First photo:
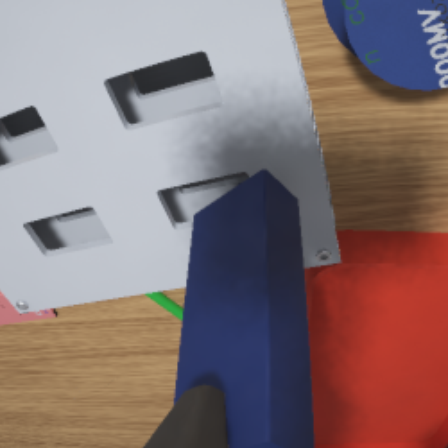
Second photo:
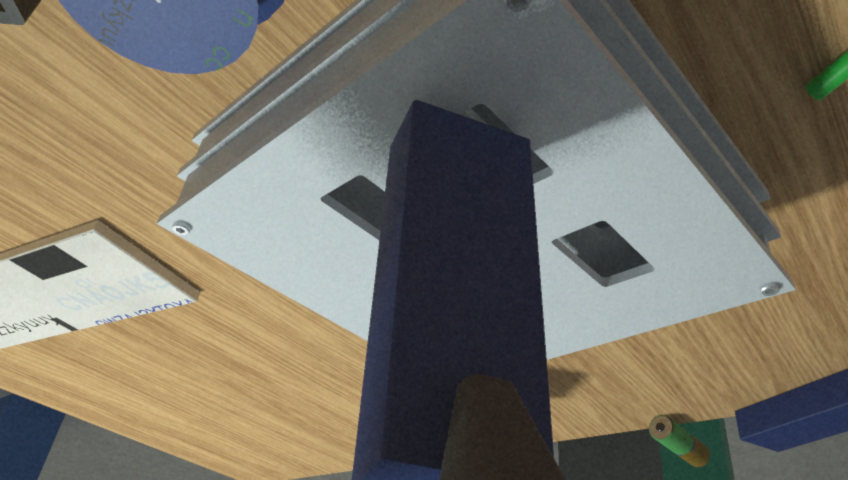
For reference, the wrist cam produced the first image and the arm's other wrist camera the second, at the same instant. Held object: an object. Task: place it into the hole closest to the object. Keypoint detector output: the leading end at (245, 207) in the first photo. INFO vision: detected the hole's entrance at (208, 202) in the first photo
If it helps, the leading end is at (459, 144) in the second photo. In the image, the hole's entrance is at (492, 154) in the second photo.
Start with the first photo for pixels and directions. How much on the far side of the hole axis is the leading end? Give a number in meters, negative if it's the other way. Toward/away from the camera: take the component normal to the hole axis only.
-0.004
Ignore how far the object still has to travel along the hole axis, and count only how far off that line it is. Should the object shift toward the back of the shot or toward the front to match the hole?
Toward the back
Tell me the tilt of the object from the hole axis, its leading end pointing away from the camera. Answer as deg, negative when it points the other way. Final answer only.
-3
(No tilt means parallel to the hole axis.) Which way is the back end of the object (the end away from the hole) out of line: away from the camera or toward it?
Away from the camera
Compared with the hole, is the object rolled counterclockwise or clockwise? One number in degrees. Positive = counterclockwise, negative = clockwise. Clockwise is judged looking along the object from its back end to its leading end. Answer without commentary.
+26
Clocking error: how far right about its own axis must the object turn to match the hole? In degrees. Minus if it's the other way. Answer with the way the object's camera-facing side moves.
+26
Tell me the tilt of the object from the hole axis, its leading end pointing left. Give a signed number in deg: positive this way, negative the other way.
+1
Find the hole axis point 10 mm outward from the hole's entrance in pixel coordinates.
(206, 223)
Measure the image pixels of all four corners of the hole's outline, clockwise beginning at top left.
(155, 191), (247, 171), (261, 214), (174, 230)
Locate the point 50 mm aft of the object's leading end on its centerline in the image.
(242, 352)
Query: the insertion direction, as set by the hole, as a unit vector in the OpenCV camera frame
[0.07, -0.74, 0.67]
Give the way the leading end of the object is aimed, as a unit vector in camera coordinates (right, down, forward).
[0.05, -0.78, 0.62]
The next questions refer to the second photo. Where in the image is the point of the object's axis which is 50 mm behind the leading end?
(455, 334)
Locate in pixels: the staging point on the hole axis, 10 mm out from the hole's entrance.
(490, 185)
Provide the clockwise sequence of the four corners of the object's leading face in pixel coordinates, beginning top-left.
(414, 98), (532, 139), (499, 185), (388, 149)
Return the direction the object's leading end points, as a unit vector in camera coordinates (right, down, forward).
[0.05, -0.78, 0.62]
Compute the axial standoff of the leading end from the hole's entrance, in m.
0.006 m
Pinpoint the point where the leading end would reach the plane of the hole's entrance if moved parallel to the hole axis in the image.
(461, 126)
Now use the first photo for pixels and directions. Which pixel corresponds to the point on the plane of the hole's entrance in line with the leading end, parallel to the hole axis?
(245, 195)
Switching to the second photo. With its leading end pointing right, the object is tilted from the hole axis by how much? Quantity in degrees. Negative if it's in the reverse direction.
-3
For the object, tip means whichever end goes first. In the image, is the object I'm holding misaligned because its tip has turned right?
No
